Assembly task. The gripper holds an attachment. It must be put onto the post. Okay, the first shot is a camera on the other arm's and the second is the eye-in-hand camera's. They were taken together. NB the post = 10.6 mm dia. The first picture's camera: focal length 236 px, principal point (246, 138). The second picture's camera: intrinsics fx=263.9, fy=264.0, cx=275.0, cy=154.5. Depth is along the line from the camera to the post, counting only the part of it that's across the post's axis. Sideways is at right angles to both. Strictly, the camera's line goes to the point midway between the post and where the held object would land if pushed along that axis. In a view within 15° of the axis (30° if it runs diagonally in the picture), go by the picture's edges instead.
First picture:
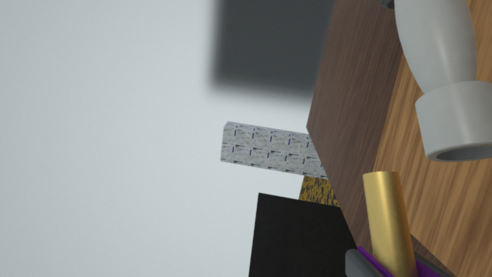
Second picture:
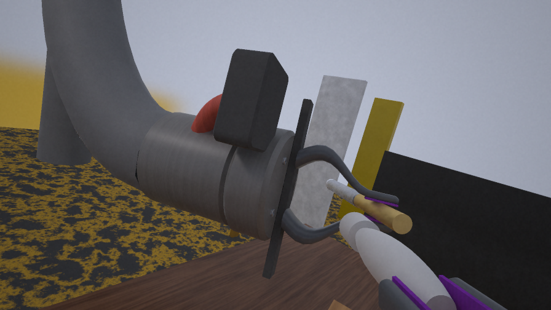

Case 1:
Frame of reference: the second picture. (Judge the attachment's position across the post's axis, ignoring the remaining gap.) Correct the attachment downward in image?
No
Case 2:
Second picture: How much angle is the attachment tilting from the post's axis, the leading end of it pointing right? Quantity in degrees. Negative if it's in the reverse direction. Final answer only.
0
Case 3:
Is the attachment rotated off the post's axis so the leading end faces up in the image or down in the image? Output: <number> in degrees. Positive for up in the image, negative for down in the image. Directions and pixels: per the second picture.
2
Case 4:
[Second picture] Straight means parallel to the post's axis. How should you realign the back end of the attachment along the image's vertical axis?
Tilt it up
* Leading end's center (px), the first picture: (467, 154)
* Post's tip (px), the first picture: (380, 174)
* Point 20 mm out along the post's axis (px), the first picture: (371, 119)
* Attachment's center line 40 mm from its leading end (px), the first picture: (431, 22)
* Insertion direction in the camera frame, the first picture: [-0.03, 0.94, -0.33]
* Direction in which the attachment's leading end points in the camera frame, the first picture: [-0.06, 0.94, -0.34]
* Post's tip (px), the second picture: (402, 224)
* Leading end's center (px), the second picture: (353, 226)
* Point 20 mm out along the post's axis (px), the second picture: (425, 236)
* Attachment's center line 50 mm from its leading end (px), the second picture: (404, 275)
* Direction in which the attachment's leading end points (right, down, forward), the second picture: [-0.03, -0.05, 1.00]
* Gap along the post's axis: 0.4 mm
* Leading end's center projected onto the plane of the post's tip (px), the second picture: (353, 226)
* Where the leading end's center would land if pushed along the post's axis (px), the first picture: (467, 155)
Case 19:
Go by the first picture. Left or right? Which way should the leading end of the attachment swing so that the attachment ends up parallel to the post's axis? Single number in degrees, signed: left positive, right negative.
-1
